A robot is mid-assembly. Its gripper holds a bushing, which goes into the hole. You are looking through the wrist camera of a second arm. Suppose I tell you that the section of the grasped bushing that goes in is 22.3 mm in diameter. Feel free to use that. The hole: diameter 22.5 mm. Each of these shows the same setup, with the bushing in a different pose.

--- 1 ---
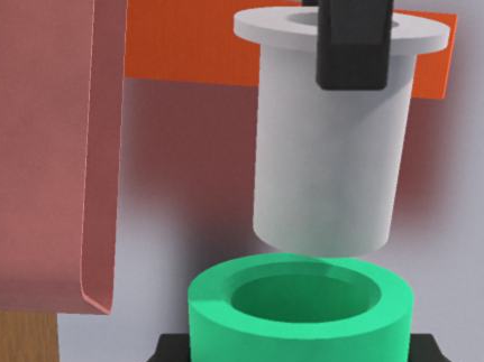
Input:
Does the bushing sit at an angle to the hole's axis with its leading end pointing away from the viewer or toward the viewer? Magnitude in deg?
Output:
Away, 6°

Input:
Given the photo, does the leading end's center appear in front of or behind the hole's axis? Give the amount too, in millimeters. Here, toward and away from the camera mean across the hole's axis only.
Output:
Behind, 7 mm

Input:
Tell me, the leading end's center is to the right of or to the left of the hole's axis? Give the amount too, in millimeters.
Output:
Right, 3 mm
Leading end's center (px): [320, 228]
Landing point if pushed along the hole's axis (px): [318, 273]

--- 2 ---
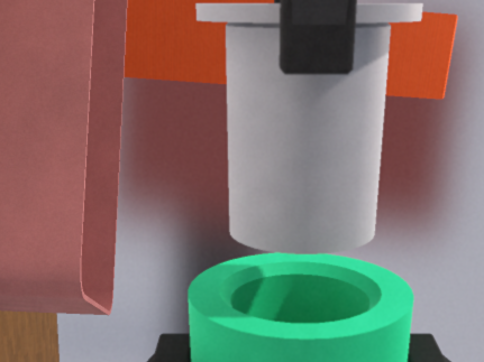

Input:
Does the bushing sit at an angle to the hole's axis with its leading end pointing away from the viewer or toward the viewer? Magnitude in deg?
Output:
0°

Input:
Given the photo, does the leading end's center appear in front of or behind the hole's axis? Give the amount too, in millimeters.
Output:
0 mm

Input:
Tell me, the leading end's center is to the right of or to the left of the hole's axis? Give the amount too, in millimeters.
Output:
0 mm
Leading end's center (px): [301, 230]
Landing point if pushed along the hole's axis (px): [300, 289]

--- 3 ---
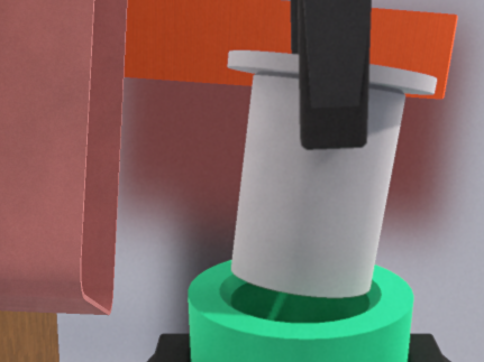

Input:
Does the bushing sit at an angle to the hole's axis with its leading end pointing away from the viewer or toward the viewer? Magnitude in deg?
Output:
Toward, 8°

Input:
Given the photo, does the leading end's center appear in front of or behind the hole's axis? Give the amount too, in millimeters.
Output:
0 mm

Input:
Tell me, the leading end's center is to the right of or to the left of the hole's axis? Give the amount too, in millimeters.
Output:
0 mm
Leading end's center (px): [300, 276]
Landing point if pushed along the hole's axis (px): [300, 289]

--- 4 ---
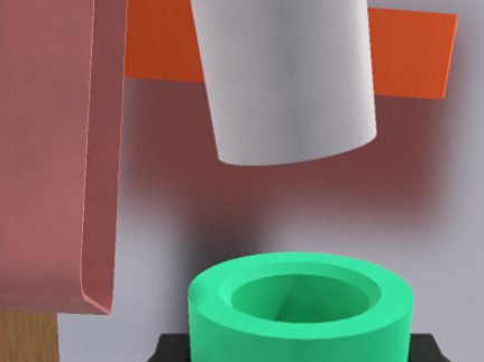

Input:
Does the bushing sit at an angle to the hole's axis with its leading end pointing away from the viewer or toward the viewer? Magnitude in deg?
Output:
Away, 1°

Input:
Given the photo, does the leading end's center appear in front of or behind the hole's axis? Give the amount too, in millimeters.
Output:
In front, 4 mm

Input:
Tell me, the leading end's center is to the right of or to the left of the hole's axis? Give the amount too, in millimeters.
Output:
Left, 1 mm
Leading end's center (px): [296, 143]
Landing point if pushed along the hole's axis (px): [292, 298]

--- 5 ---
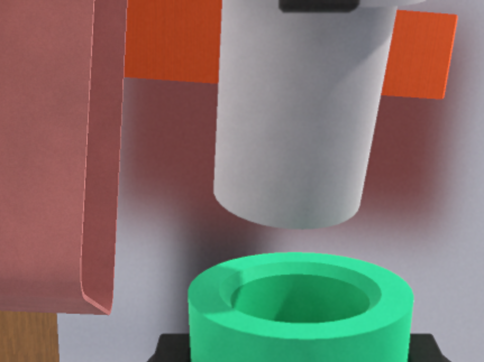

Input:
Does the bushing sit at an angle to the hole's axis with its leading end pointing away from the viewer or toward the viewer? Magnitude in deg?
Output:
Away, 11°

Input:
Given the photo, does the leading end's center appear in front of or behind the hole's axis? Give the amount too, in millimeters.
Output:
Behind, 1 mm

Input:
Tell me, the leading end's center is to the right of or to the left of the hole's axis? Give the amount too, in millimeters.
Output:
Left, 2 mm
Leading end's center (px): [286, 193]
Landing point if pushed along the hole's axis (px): [285, 287]

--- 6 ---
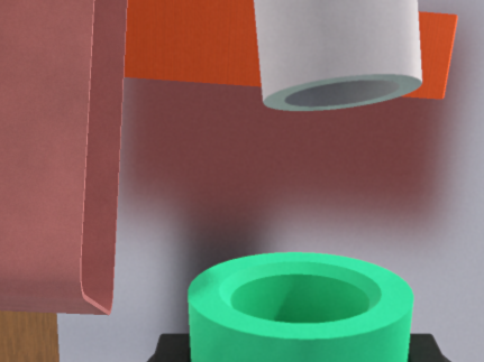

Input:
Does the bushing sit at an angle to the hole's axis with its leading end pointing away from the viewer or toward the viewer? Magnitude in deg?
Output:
Toward, 18°

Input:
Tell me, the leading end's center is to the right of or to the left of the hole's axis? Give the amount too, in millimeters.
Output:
Right, 5 mm
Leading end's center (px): [341, 94]
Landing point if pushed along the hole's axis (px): [331, 289]

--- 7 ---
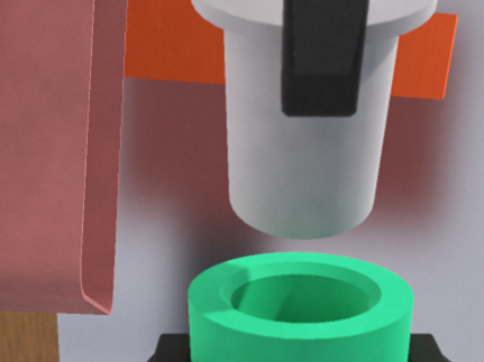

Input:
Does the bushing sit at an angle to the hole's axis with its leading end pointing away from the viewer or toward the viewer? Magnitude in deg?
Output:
Away, 20°

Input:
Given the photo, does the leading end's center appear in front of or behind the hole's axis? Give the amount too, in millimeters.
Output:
Behind, 3 mm

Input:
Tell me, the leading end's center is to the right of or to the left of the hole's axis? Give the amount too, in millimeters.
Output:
0 mm
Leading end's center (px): [301, 194]
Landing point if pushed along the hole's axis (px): [298, 283]

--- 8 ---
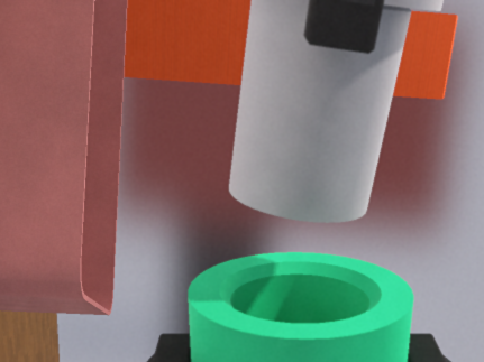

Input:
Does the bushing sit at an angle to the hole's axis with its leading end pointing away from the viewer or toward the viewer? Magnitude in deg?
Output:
Away, 2°

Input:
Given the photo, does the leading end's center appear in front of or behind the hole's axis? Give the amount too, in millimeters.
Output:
Behind, 6 mm

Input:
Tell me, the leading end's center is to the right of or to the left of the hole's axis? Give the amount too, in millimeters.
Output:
Left, 1 mm
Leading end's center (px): [297, 197]
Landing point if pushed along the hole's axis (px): [295, 275]
